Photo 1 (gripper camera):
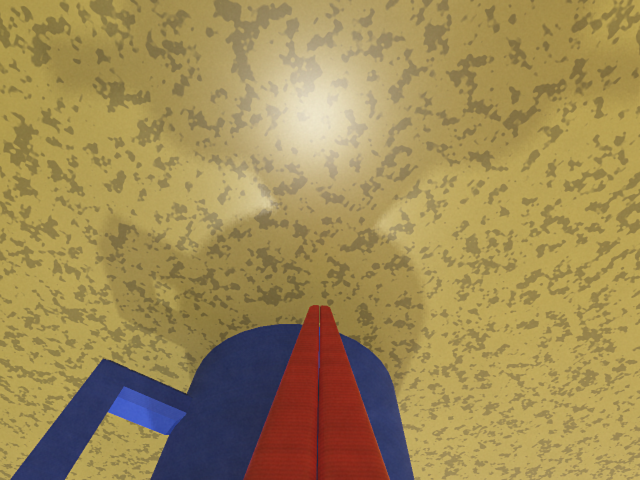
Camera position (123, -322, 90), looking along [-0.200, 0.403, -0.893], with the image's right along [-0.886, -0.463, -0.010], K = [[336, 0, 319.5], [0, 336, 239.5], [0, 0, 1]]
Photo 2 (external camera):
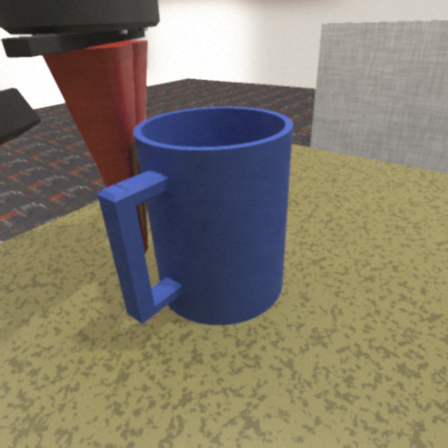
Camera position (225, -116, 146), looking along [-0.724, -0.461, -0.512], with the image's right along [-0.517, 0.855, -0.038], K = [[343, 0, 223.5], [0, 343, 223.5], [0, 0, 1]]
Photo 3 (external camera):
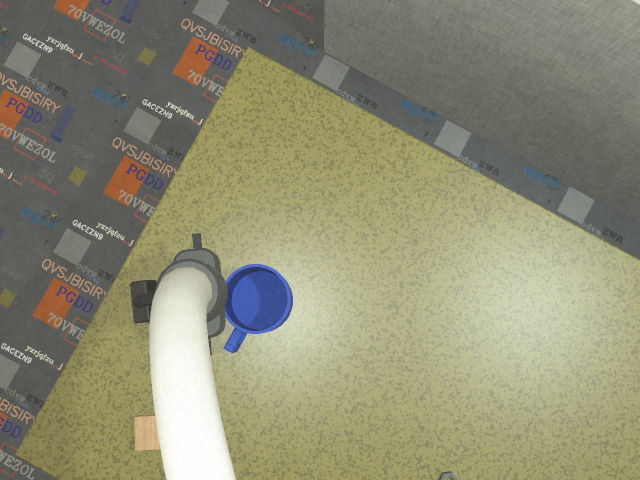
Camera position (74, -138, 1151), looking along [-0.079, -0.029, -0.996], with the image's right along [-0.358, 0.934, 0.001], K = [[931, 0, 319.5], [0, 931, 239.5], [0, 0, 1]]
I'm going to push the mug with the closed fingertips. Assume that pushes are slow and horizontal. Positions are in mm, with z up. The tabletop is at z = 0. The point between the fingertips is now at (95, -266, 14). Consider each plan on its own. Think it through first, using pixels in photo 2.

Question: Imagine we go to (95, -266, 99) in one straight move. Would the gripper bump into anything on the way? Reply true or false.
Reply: Path of the gripper's tip: (140, 252) to (115, 124)
Height above the table: 14 mm to 99 mm
Nothing is in the way.
Answer: false

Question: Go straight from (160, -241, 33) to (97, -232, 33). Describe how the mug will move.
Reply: Center of mass: (211, 226)
Path: (79, 304) to (176, 242)
Looking along the push, its line passes 17 mm left of the center of mass.
Pushing on the left turns it clockwise.
Answer: It slides, and turns clockwise by about 15° (seen from above).
